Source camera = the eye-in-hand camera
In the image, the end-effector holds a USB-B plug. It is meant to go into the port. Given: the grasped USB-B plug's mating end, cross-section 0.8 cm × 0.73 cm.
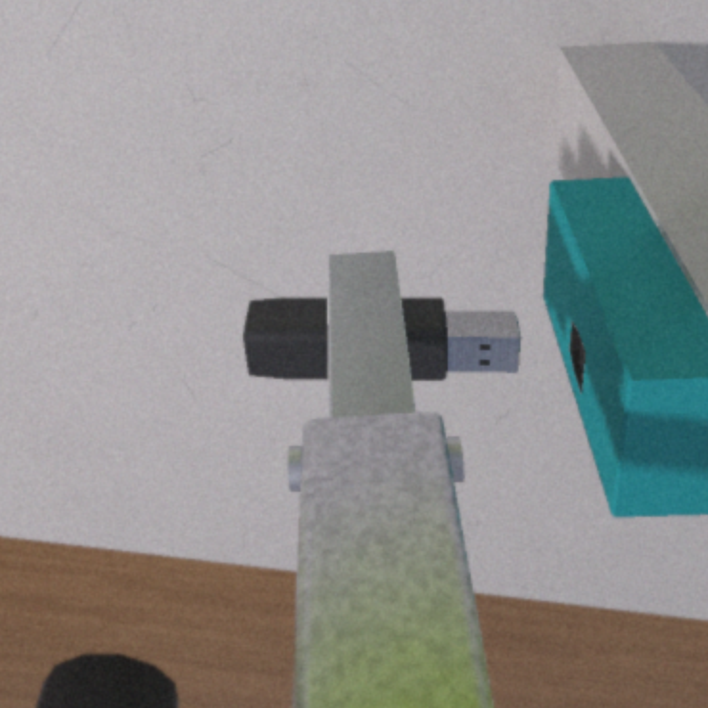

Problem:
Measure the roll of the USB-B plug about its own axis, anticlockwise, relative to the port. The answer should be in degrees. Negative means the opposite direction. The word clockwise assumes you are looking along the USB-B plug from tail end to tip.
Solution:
-1
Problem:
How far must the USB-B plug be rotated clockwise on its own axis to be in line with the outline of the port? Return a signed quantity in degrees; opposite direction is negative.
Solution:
-1
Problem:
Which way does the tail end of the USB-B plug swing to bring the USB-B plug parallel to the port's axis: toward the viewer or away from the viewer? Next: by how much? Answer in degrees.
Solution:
Toward, 1°
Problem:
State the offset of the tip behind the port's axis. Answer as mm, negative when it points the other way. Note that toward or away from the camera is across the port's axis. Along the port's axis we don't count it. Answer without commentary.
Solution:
0.8
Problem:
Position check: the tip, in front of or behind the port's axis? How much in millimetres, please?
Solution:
Behind, 0.8 mm
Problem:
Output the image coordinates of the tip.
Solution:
[517, 338]
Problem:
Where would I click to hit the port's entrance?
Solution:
[577, 354]
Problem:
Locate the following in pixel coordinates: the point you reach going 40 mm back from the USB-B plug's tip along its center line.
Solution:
[281, 337]
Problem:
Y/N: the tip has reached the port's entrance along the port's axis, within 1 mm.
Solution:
No
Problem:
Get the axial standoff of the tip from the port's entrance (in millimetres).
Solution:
9.4 mm
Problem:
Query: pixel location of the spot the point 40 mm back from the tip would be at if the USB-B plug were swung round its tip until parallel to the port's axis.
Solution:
[280, 348]
